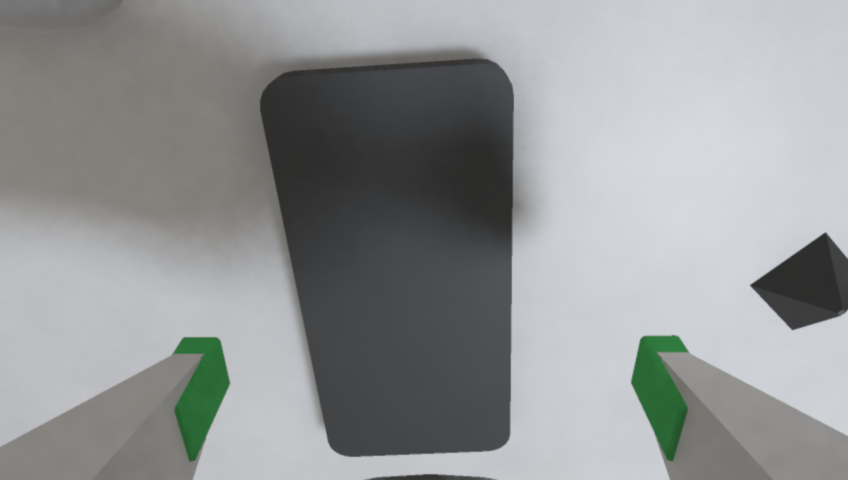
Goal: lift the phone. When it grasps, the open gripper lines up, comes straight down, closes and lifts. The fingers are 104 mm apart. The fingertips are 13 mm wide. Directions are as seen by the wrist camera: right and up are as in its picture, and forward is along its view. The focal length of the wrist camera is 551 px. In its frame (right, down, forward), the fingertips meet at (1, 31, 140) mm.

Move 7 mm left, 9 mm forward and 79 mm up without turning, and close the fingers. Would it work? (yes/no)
no
